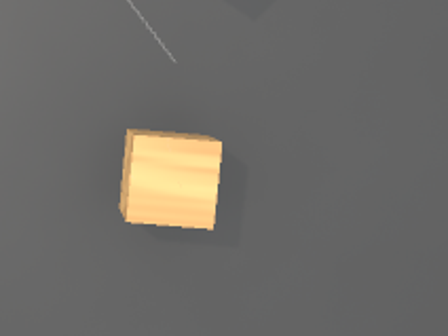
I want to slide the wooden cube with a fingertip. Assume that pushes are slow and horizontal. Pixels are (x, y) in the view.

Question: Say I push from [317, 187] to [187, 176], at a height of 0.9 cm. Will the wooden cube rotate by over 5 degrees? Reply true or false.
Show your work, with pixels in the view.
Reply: In the view, it goes mostly left.
The center of mass is at [168, 176].
The push's line passes through the center of mass.
Pushing left, through the center of mass, slides it with almost no turn.
Answer: false
